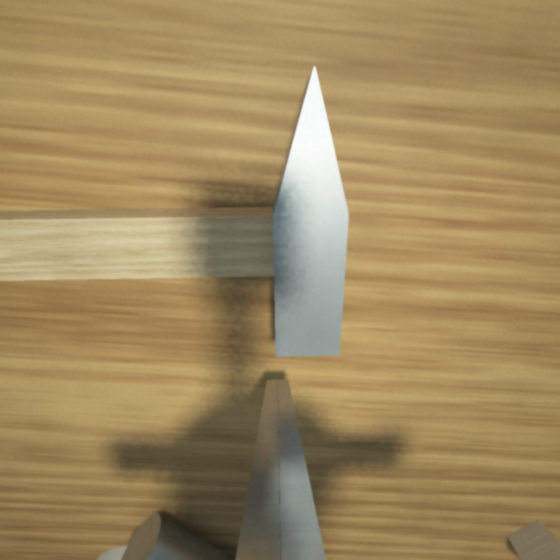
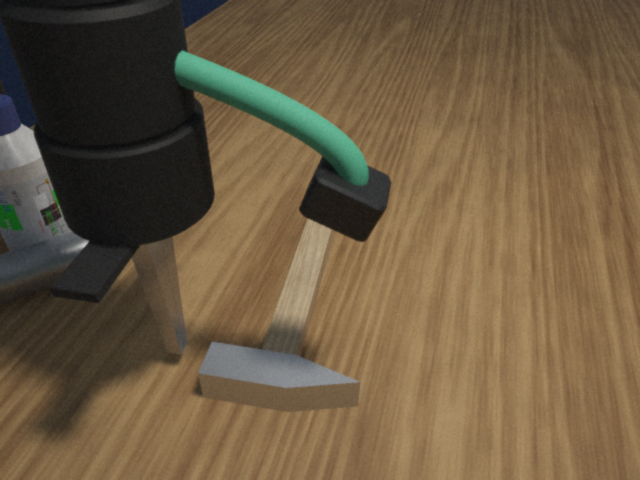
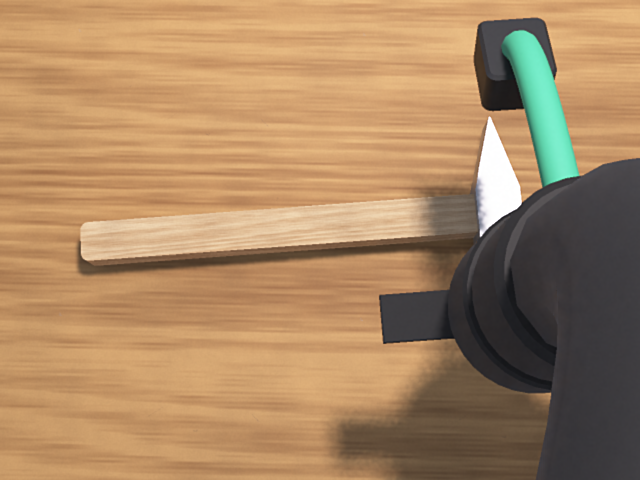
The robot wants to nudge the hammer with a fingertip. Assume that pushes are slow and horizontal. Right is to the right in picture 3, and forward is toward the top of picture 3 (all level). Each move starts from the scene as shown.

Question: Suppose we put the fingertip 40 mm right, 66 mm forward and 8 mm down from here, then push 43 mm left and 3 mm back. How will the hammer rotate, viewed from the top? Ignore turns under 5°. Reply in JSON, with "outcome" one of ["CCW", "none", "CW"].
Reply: {"outcome": "none"}

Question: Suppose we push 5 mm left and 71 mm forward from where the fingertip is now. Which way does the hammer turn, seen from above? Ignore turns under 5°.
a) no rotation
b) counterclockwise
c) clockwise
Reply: b

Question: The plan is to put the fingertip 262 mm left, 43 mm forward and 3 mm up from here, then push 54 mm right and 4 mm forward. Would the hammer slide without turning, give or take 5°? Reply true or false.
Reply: true

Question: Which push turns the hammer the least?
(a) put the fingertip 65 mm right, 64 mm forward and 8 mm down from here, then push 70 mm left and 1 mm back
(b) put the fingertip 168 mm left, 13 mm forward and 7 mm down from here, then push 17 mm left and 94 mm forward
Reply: (a)

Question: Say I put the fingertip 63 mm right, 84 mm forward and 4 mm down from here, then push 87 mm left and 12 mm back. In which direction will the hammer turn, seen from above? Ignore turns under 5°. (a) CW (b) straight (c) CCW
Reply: c

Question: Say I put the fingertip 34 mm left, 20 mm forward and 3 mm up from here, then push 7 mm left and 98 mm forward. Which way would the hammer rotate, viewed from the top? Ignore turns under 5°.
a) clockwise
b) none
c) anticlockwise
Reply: a
